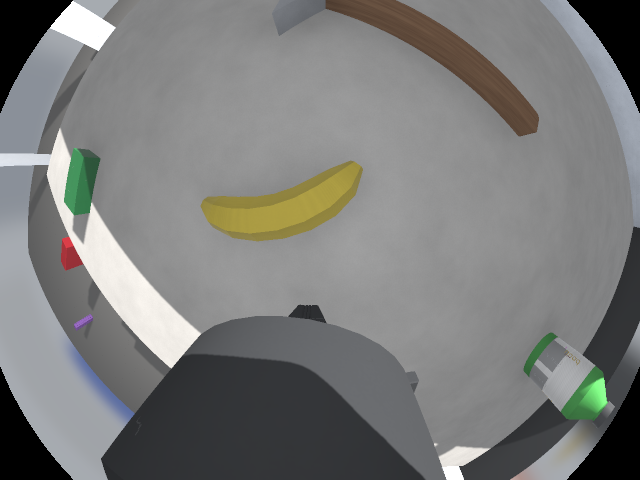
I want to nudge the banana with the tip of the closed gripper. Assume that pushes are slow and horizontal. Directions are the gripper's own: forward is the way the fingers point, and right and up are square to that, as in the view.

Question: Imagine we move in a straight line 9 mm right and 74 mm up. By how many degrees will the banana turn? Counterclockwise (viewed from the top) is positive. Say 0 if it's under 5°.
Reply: 30

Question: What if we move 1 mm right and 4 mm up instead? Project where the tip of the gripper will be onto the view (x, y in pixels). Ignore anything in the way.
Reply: (309, 303)

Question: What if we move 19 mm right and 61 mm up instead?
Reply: (341, 210)

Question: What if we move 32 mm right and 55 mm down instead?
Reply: (352, 370)

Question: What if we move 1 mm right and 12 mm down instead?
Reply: (310, 325)
